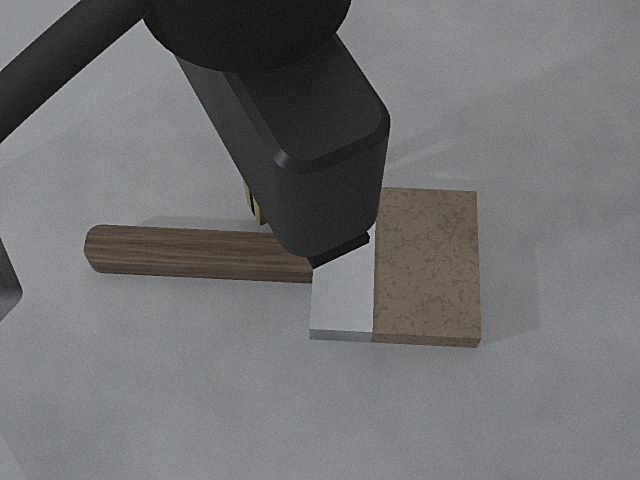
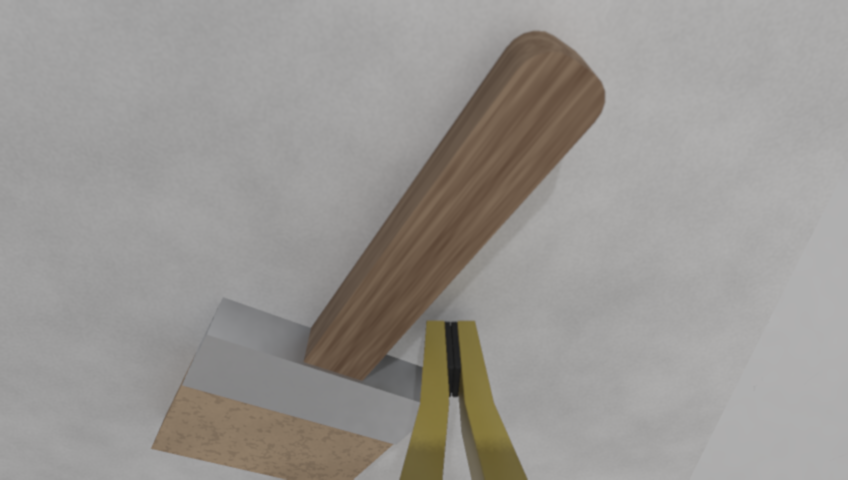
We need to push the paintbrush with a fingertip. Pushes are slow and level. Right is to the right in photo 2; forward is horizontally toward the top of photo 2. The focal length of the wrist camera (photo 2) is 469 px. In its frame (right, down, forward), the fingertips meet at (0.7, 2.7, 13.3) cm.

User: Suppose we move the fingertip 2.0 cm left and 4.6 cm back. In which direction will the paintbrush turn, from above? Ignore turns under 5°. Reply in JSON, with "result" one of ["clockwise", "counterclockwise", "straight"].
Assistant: {"result": "clockwise"}
